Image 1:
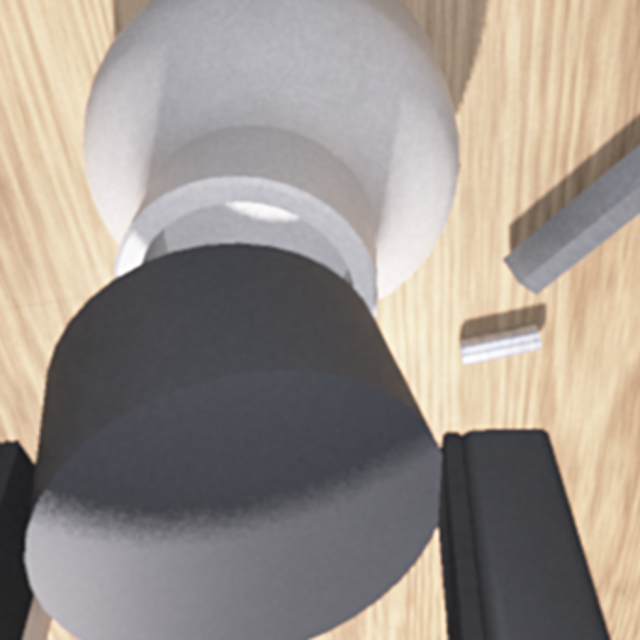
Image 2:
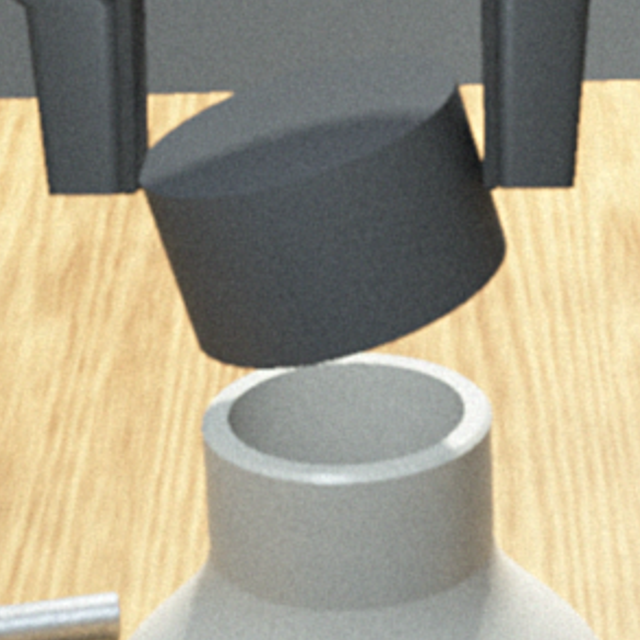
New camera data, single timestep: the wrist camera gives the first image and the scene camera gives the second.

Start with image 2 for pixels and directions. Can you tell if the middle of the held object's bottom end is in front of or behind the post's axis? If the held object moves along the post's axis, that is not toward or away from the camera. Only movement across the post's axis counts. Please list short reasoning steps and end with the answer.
Image 2: leading end at (352, 290), post at (346, 411)
Image 1: leading end at (224, 387), post at (247, 299)
Let g be the gap along the axis, d the offset away from image 2's camera, and s the offset to the right in image 2
s ≈ 1.2 mm
In image 2 it looks 13.9 mm out along the axis: 0.9 g + 0.43 d = 13.9
In image 1 it looks 10.4 mm out along the axis: 0.58 g + 0.77 d + 0.27 s = 10.4
Solving: g = 14.4 mm, d = 2.3 mm
Final answer: behind
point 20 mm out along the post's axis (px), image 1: (224, 405)
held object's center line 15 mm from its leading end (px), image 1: (242, 483)
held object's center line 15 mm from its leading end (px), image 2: (313, 174)
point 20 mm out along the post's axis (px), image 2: (340, 253)
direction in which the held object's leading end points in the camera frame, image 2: [0.28, 0.89, 0.35]
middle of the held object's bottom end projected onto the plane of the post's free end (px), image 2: (356, 403)
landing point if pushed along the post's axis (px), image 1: (240, 314)
